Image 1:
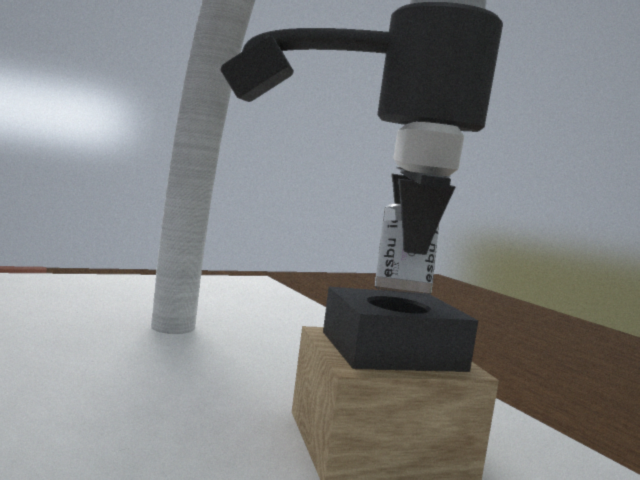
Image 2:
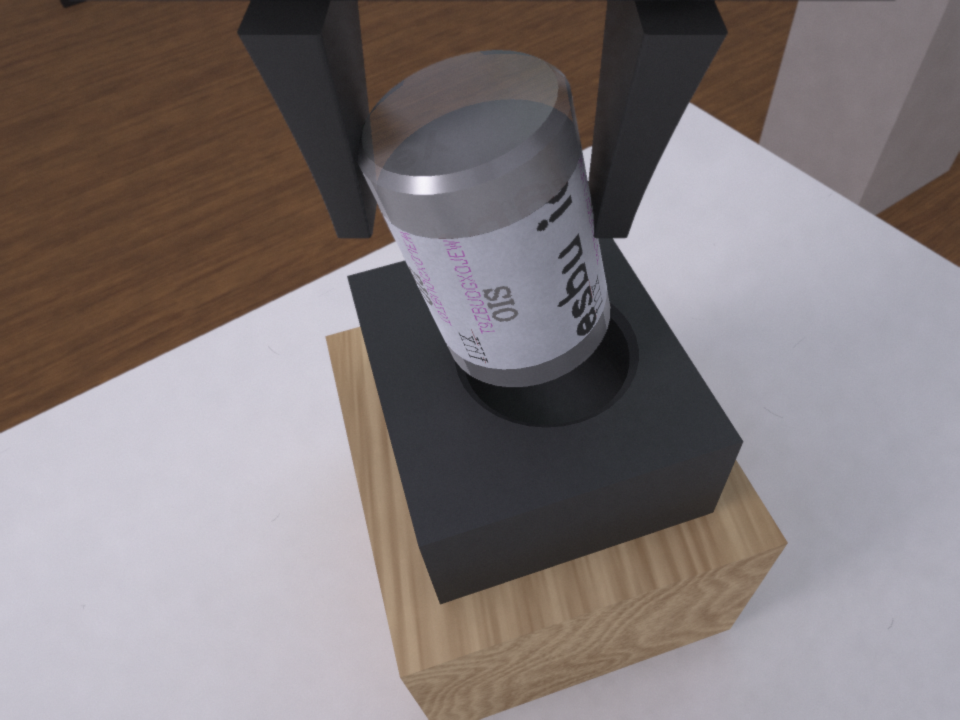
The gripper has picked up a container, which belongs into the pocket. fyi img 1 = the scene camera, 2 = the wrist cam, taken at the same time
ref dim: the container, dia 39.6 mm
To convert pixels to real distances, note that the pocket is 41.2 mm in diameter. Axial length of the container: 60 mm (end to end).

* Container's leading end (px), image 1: (402, 292)
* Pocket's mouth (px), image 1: (398, 304)
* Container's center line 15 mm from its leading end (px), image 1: (405, 271)
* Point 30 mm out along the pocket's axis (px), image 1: (404, 261)
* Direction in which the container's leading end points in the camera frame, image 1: [-0.13, 0.99, -0.07]
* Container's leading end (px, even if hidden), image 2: (528, 323)
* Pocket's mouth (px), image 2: (545, 349)
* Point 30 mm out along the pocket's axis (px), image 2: (544, 261)
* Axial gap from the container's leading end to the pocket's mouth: 7.9 mm
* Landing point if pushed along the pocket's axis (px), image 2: (528, 344)
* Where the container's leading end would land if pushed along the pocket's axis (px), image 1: (400, 303)
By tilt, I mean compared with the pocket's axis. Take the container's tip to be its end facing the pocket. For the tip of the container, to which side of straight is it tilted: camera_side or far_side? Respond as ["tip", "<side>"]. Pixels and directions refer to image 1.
["tip", "camera_side"]
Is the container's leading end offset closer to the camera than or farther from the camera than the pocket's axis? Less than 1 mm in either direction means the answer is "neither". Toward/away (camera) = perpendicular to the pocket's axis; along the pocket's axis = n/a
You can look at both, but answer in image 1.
Farther
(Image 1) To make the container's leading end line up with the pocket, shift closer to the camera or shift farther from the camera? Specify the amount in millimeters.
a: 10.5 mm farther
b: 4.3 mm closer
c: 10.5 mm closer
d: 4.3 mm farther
b
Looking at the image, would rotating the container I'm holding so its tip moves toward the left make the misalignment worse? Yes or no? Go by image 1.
No
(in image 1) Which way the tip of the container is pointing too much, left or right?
It points too much to the right.
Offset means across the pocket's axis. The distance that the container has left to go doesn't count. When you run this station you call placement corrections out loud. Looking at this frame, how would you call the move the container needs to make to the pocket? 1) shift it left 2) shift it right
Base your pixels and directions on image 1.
1
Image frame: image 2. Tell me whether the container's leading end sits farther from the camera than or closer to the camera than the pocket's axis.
Farther
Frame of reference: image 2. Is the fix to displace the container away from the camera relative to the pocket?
No
